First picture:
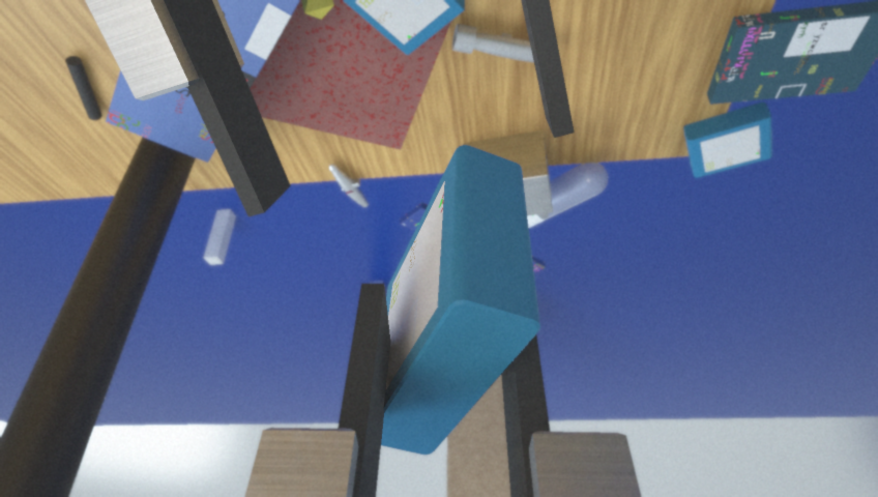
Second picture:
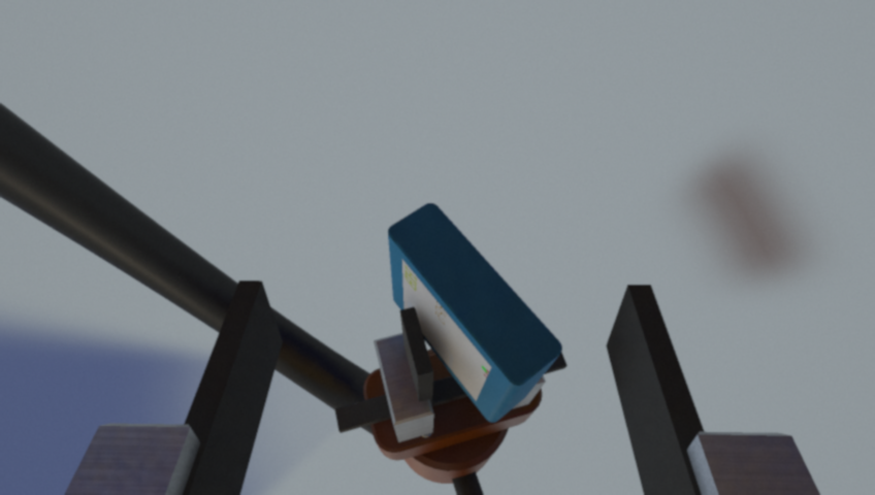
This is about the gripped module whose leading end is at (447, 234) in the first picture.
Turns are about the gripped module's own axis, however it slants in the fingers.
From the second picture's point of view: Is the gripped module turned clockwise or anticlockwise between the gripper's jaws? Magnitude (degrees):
anticlockwise, 21.7°
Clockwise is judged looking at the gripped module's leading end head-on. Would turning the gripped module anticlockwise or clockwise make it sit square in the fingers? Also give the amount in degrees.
clockwise, 21.7°
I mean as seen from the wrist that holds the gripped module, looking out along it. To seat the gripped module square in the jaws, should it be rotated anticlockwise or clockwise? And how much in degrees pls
anticlockwise, 21.7°
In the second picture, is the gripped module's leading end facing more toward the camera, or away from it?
toward
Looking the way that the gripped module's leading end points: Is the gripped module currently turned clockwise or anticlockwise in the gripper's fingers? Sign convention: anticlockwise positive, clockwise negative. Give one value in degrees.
-21.7
